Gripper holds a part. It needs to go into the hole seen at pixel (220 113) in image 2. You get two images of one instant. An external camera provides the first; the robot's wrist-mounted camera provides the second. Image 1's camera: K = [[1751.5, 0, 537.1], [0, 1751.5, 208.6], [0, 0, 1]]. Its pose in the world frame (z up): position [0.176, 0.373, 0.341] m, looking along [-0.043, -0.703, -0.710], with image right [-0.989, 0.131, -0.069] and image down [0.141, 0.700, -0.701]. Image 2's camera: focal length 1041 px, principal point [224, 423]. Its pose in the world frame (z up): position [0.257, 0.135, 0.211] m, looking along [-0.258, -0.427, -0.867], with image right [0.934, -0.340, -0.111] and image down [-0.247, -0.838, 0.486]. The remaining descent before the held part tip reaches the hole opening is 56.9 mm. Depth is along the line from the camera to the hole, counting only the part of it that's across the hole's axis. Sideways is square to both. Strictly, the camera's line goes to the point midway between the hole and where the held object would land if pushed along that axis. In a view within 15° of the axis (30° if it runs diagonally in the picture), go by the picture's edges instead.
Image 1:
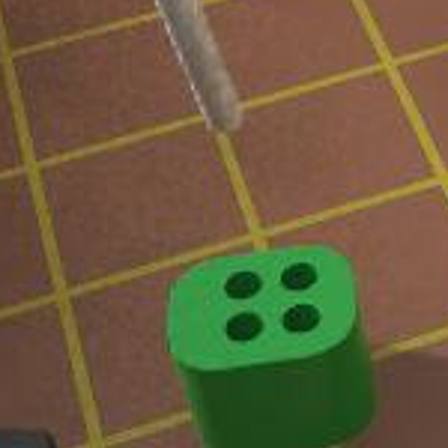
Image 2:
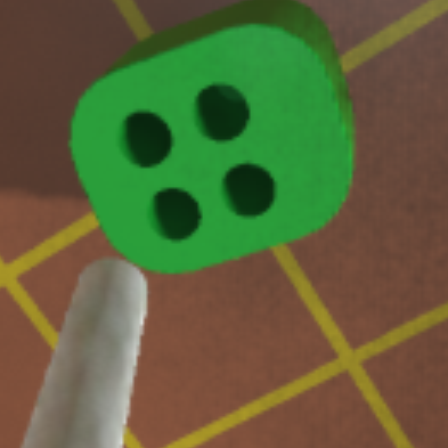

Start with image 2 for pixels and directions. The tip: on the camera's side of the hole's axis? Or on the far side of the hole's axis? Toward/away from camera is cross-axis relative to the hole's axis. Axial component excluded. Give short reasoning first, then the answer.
Image 2: tip at [113, 288], hole at [220, 113]
Image 1: tip at [227, 123], hole at [244, 326]
Let g be the gap along the axis, d the offset away from image 2's camera, and s the offset to the right in image 2
s ≈ -1.8 mm
In image 2 it looks 22.0 mm out along the axis: 0.25 g + 0.97 d + 0.02 s = 22.0
In image 1 it looks 40.7 mm out along the axis: 0.68 g + 0.38 d + 0.63 s = 40.7
Solving: g = 57.0 mm, d = 8.0 mm
Answer: far side
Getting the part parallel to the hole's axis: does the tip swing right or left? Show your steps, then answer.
Tip at [113, 288]
30 mm back along its center line: [80, 418]
If it were straight, that would be at [41, 420]
The difference has a component of 33.2 px right
At about 11.84 px/mm, that's 33.2 / 11.84 = 2.8 mm
Its back end leans asin(2.8 / 30) = 5° that way, so its tip points left
Answer: right
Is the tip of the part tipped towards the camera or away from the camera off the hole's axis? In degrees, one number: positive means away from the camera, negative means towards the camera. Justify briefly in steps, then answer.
If it were straight, the part would be seen about 25° from end-on
It's seen about 22° from end-on
Its back end leans 25 - 22 = 3° towards the camera, so its tip points away from the camera
Answer: 3
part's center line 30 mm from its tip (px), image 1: [179, 7]
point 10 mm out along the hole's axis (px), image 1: [235, 297]
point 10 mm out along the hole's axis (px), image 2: [212, 128]
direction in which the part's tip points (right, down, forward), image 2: [0.00, -0.48, 0.88]
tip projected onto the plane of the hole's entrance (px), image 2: [186, 153]
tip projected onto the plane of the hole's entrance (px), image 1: [276, 308]
